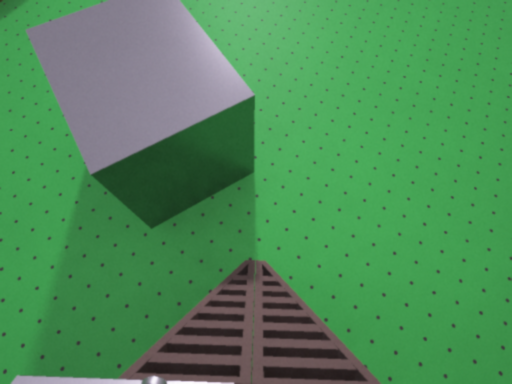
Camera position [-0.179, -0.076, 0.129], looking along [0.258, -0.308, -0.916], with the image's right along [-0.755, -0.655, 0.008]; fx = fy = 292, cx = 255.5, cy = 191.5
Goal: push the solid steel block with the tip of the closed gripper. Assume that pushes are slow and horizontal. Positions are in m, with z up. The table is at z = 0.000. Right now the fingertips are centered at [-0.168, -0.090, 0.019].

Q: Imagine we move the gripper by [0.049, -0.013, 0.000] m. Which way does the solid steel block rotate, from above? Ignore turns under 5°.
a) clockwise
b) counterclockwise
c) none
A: c
